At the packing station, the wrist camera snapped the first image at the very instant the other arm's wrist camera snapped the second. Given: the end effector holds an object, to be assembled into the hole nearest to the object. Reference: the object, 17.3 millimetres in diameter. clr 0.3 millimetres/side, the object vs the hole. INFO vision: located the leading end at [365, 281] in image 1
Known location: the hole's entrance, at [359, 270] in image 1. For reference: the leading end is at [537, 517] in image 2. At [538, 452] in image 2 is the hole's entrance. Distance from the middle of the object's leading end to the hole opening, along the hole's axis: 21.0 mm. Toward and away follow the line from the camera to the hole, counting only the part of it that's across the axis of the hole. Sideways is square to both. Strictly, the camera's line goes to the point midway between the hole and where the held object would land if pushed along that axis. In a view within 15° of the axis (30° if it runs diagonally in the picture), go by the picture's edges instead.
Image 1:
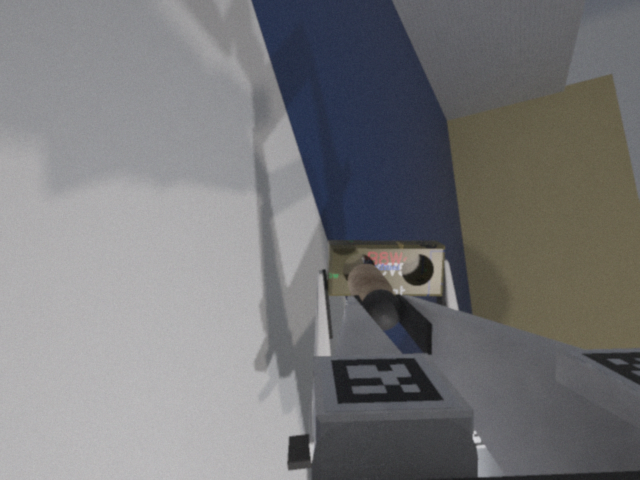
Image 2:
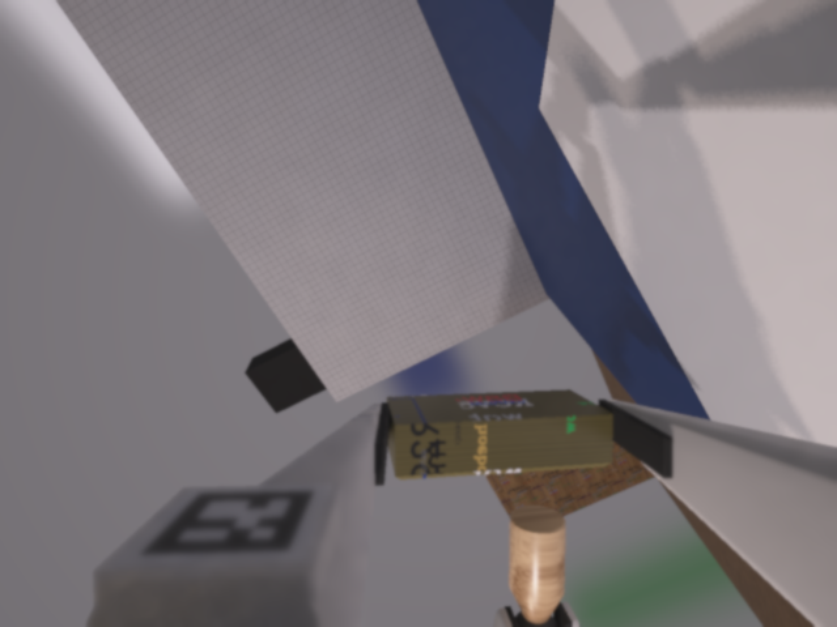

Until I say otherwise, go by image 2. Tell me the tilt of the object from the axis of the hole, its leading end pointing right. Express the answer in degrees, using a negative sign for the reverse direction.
0
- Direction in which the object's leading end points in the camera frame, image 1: [-0.05, -0.15, 0.99]
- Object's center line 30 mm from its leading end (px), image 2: [536, 608]
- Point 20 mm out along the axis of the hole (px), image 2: [537, 514]
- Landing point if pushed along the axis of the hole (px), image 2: [538, 452]
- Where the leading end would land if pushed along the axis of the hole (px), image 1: [359, 270]
